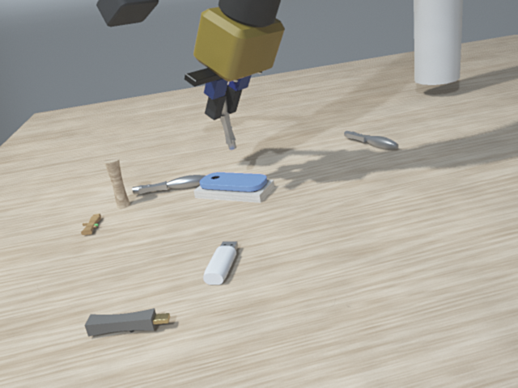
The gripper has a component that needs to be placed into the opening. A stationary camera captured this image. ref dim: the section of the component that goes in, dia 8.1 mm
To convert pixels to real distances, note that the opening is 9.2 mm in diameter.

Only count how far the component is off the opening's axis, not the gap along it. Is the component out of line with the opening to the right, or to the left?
right
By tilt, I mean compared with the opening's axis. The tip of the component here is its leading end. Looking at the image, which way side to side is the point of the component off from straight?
Right
